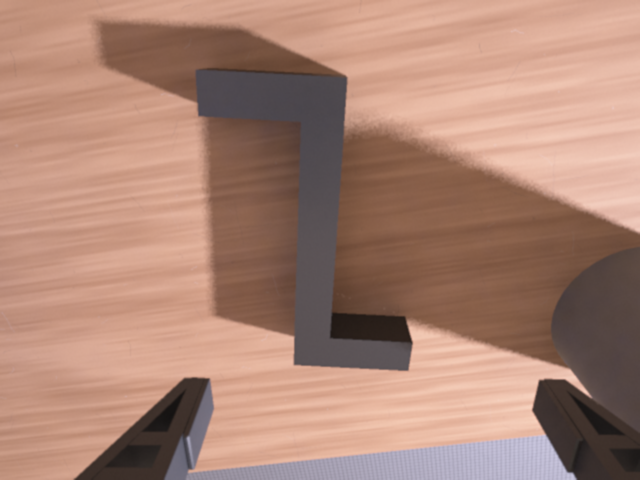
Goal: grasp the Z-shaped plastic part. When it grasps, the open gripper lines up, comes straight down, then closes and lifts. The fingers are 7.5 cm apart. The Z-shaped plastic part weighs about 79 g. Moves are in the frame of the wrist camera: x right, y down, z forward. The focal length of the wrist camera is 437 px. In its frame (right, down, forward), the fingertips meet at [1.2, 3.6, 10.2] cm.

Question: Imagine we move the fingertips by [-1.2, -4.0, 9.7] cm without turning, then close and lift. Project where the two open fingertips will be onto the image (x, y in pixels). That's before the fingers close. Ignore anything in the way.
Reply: [238, 230] and [403, 230]

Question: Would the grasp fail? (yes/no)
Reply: no
